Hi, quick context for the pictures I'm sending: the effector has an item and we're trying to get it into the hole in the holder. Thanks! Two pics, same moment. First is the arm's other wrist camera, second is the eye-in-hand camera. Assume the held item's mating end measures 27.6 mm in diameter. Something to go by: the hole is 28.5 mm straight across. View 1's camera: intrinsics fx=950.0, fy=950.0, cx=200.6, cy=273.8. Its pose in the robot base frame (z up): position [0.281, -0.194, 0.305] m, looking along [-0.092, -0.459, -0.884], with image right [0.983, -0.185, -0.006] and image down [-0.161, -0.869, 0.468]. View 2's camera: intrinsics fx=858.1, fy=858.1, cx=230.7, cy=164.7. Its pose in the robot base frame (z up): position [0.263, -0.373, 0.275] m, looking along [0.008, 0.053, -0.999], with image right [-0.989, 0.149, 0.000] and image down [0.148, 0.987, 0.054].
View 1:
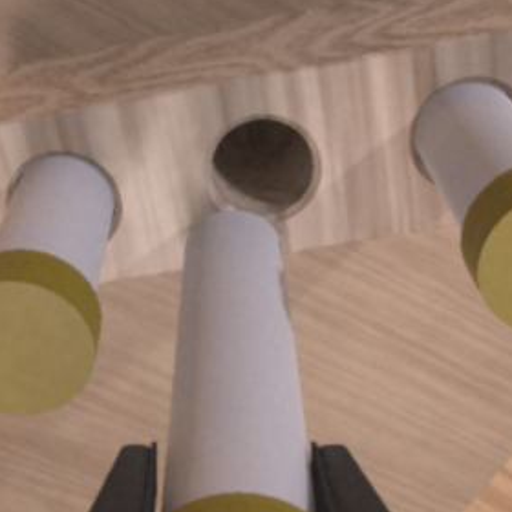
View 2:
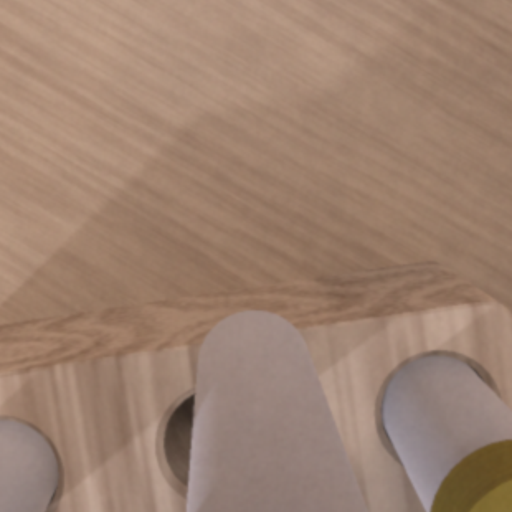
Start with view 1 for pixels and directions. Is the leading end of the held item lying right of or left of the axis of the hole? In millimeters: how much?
Left, 10.1 mm
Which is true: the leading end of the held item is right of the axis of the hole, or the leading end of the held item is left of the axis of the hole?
Left
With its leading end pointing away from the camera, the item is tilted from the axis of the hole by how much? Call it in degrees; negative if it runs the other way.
+1
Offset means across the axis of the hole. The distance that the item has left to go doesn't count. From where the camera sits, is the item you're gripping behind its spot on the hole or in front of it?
Behind
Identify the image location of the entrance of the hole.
[262, 171]
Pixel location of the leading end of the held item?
[233, 253]
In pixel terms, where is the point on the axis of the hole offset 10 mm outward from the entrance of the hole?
[264, 185]
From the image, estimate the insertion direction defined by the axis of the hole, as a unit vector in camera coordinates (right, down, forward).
[0.01, -0.47, 0.88]
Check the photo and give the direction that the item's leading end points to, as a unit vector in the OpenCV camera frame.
[0.02, -0.45, 0.89]
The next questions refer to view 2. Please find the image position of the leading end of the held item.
[253, 364]
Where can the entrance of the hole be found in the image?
[219, 445]
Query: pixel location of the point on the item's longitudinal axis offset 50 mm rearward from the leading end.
[265, 445]
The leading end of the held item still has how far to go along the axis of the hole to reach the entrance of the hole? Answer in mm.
5.3 mm
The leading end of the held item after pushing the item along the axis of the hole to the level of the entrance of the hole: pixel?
[253, 358]
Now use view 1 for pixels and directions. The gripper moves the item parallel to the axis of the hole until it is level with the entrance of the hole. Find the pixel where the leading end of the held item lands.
[232, 245]
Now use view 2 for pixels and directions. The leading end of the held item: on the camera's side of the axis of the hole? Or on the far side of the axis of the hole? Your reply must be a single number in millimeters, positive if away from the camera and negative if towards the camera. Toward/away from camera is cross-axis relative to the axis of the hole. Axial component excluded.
-22.2
